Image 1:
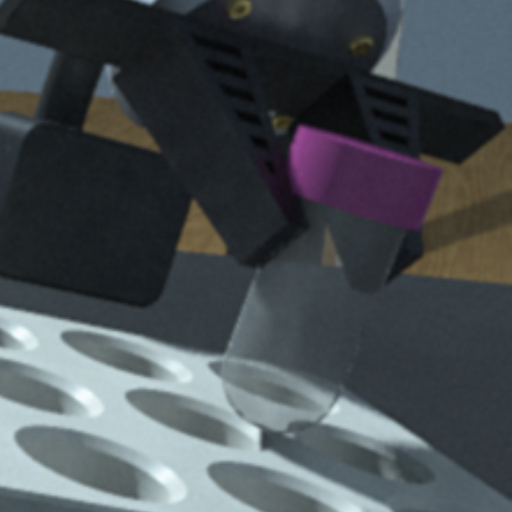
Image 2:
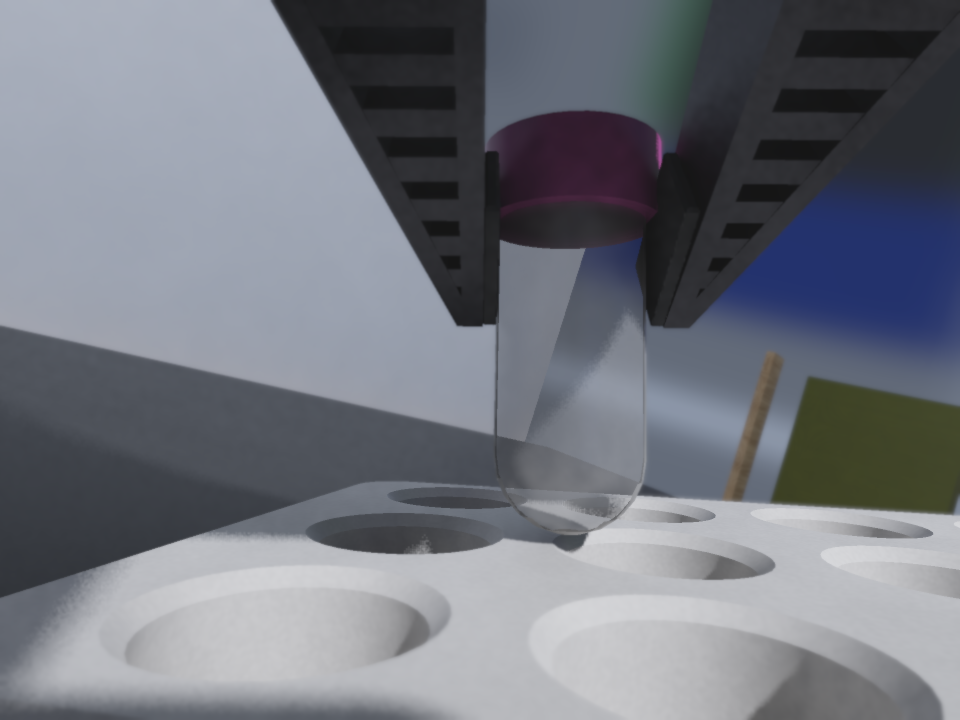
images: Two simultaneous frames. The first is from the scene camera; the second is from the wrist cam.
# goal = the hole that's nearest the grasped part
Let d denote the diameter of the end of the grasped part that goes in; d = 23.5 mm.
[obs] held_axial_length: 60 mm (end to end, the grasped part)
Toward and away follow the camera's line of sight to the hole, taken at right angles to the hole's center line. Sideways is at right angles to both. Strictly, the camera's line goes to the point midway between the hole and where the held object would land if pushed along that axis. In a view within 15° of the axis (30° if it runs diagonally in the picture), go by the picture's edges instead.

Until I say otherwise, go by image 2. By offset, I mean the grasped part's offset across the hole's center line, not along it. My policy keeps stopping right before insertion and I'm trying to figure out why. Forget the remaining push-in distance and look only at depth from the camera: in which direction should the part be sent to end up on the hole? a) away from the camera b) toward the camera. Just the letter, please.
b

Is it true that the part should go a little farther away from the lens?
No

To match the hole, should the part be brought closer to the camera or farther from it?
Closer

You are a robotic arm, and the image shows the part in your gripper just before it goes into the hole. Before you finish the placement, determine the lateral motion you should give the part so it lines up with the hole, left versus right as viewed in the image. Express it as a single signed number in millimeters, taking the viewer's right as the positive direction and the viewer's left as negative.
+13.4 mm

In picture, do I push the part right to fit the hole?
Yes

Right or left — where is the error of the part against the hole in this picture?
Left
